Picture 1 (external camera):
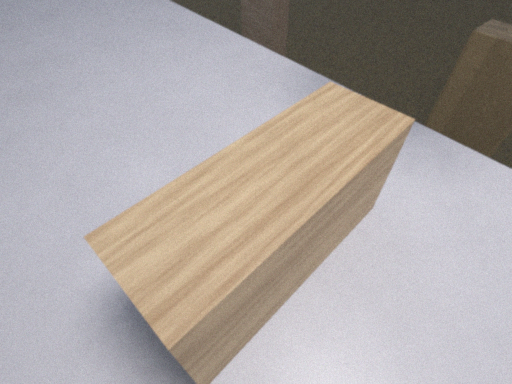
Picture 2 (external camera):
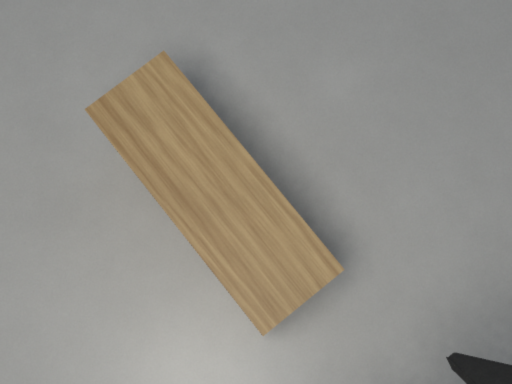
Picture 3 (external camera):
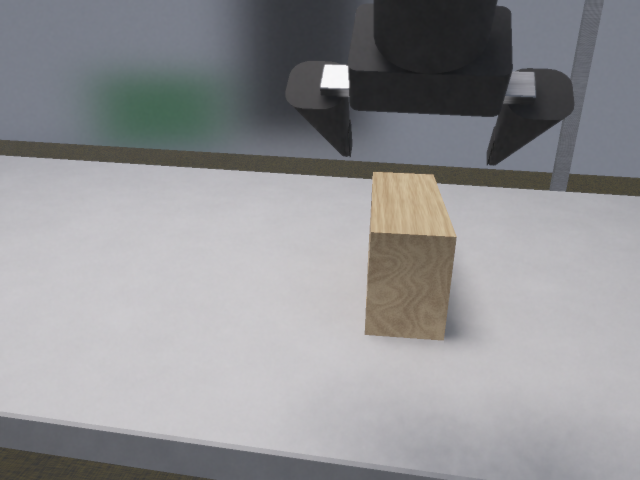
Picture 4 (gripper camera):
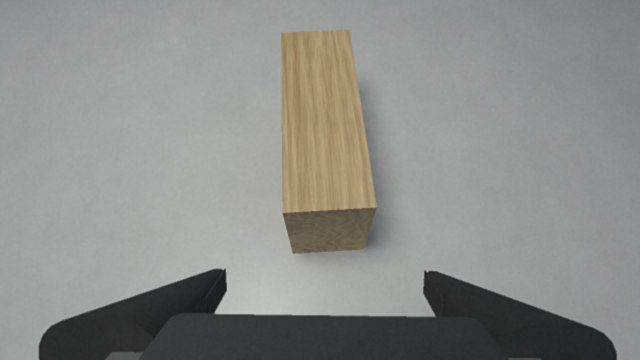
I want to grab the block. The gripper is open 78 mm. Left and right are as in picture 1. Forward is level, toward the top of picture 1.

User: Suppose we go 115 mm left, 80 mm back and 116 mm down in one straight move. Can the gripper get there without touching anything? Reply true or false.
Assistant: false
